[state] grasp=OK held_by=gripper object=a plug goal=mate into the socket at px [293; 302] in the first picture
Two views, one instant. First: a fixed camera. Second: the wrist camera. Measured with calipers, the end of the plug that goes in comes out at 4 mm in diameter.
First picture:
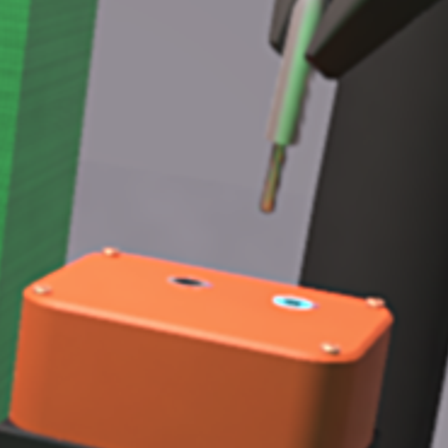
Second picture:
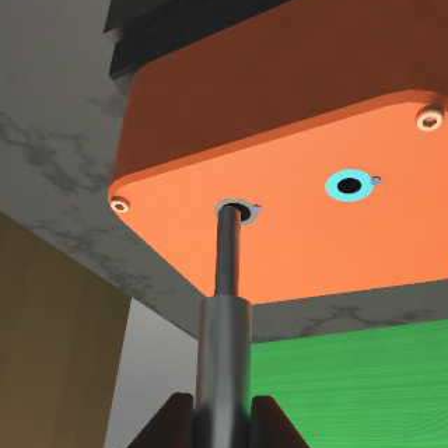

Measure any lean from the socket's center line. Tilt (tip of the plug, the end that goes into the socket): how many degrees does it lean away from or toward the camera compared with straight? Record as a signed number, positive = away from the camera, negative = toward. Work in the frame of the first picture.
3°

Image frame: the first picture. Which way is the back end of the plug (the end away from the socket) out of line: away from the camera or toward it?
Toward it

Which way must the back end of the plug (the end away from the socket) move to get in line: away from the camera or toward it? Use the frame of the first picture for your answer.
Away from the camera

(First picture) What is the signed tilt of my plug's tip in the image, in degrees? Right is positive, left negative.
-4°

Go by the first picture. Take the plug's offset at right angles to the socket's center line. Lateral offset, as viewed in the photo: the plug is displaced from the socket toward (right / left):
Left

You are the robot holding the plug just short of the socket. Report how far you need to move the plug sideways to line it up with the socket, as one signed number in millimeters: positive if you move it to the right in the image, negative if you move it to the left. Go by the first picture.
+9.6 mm

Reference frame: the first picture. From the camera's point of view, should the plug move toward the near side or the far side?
Toward the near side.

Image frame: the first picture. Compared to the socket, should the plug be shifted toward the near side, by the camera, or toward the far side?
Toward the near side, 22.5 mm.
